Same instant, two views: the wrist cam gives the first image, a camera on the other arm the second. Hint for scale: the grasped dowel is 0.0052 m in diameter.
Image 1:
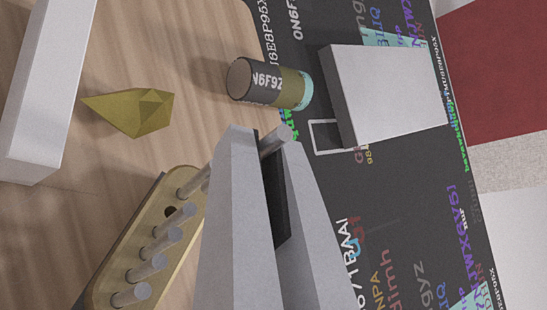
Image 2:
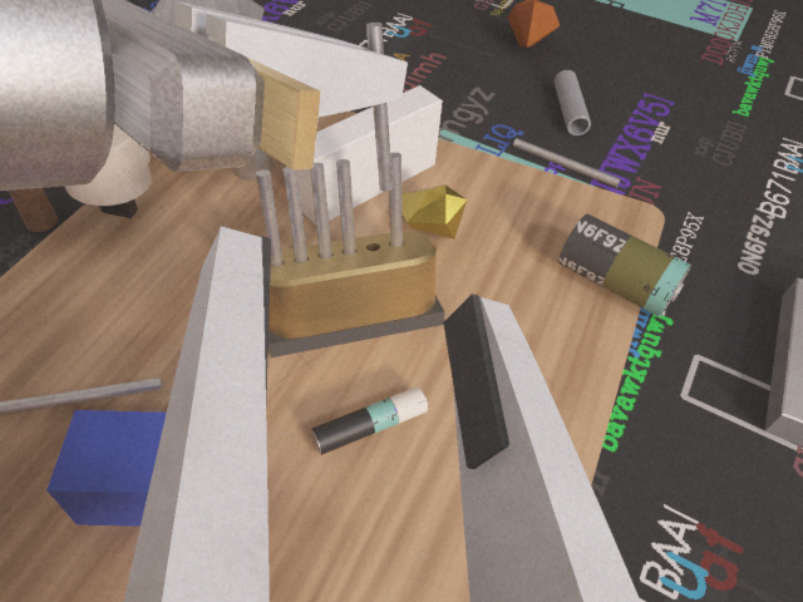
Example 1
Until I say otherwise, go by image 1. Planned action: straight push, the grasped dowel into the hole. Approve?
Not yet. Tilt the grasped dowel's rear end 2° toward the top of the picture, pivoting on its tip. Shift the grasped dowel 5 mm to the left and 3 mm toward the bottom of the picture. Then slide it straight in.
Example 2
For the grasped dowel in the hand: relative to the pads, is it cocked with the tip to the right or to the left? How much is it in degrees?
0°
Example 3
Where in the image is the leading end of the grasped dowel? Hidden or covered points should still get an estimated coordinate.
(207, 188)
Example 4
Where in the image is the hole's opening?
(171, 212)
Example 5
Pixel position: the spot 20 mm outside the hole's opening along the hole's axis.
(186, 200)
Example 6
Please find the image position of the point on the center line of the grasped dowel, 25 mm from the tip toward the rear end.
(232, 169)
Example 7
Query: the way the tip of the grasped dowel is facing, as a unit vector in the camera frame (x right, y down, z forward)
[-0.48, 0.31, 0.82]
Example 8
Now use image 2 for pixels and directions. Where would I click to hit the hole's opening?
(373, 247)
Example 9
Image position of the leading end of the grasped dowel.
(386, 187)
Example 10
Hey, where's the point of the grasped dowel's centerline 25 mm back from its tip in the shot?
(381, 126)
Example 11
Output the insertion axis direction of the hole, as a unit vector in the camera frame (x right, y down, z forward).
[0.02, 0.80, 0.61]
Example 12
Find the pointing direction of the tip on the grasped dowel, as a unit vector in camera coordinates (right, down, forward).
[0.06, 0.78, 0.62]
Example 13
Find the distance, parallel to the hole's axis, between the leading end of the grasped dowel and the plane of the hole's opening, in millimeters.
28 mm
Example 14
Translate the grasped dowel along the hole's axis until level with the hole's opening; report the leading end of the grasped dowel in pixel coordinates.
(387, 249)
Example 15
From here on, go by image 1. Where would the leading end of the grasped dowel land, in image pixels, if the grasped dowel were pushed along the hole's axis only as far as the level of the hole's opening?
(184, 206)
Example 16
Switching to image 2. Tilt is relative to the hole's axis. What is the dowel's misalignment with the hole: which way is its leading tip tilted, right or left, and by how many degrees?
Right, 2 degrees
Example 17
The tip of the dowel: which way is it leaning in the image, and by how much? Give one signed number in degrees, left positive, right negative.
-2°
